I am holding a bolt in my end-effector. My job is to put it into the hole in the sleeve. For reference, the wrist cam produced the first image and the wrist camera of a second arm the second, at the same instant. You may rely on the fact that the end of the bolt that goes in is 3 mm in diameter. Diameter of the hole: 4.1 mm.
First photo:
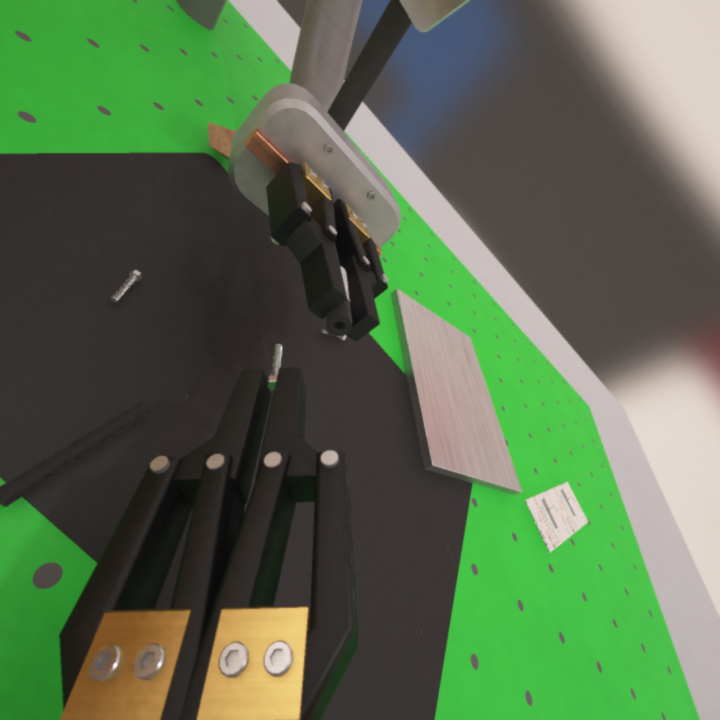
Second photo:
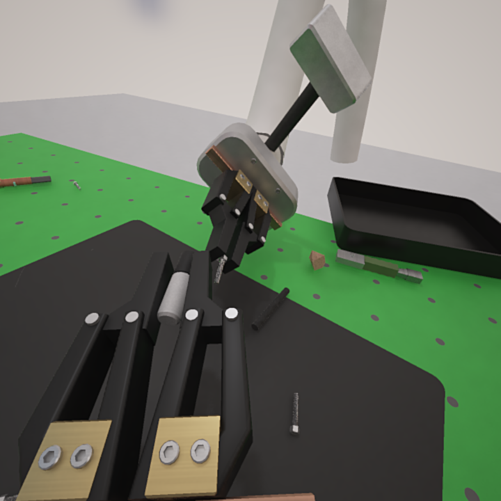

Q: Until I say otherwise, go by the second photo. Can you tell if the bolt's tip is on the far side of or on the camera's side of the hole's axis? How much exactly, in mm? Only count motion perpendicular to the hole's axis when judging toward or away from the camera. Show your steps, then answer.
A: The second photo: tip at (216, 283), hole at (190, 257)
The first photo: tip at (278, 346), hole at (339, 326)
Let g be the gap along the axis, d the offset away from the second photo's camera, and s the offset to the right in the second photo
s ≈ 17.8 mm
In the second photo it looks -9.6 mm out along the axis: 0.74 g - 0.68 d + 0.06 s = -9.6
In the first photo it looks 6.4 mm out along the axis: 0.63 g + 0.67 d - 0.39 s = 6.4
Solving: g = 2.1 mm, d = 18.0 mm
Answer: Far side, 18.0 mm
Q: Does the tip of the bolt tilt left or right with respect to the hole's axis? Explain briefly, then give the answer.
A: Tip at (216, 283)
20 mm back along its center line: (222, 259)
If it were straight, that would be at (221, 260)
The difference has a component of 0.9 px right
At about 1.54 px/mm, that's 0.9 / 1.54 = 0.6 mm
Its tail end leans asin(0.6 / 20) = 2° that way, so its tip points left
Answer: Left
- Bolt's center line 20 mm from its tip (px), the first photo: (274, 382)
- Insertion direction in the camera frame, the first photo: [-0.09, -0.70, 0.70]
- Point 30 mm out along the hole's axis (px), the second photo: (202, 223)
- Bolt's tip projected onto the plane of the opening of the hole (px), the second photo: (215, 286)
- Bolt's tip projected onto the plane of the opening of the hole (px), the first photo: (278, 343)
